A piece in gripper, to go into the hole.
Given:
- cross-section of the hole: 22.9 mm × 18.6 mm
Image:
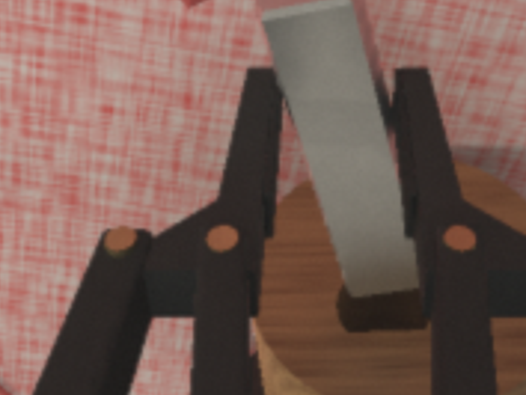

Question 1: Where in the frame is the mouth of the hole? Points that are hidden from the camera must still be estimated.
(384, 304)
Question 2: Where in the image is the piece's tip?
(388, 274)
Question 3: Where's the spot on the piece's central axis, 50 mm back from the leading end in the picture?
(341, 114)
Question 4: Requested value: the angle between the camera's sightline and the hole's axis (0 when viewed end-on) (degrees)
36 deg
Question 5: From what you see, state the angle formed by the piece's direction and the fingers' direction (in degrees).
90 deg
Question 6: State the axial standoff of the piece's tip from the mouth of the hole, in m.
0.010 m
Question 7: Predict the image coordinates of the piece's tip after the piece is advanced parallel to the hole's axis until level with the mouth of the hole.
(389, 302)
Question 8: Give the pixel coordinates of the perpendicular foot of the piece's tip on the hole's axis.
(383, 275)
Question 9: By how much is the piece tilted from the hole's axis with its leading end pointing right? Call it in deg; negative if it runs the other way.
10
